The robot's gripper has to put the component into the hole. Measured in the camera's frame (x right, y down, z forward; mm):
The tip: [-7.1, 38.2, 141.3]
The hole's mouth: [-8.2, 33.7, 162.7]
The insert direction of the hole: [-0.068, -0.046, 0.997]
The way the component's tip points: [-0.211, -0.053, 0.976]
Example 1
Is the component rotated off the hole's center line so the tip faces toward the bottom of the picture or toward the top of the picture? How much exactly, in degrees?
0°

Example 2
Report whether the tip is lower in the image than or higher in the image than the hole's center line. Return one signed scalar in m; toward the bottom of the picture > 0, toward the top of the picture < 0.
0.0035

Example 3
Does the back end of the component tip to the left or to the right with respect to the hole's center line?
Right
